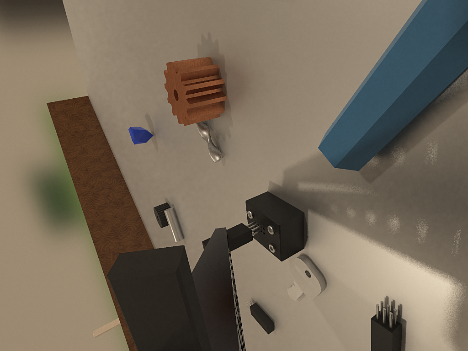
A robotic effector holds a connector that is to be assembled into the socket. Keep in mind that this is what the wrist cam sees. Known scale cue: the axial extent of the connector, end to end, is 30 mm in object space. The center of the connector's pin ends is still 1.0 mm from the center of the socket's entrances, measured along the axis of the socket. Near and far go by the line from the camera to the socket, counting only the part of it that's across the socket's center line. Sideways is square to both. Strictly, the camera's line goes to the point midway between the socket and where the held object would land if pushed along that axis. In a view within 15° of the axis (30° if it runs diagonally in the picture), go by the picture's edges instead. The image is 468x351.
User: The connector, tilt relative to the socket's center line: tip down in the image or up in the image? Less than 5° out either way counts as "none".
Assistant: none
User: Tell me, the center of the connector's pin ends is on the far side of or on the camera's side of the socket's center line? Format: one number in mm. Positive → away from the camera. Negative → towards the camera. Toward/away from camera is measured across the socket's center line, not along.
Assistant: -1
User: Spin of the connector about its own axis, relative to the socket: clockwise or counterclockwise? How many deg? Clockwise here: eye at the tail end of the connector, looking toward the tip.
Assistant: Hard to tell from this view: probably between 7° clockwise and 32° counterclockwise. A closer look or another angle would help.
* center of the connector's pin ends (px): [258, 225]
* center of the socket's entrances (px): [260, 228]
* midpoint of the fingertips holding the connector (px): [223, 239]
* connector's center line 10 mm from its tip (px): [242, 233]
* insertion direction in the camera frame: [0.84, -0.31, 0.44]
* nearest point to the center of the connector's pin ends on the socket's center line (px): [259, 229]
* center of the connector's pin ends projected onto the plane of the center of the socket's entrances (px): [260, 225]
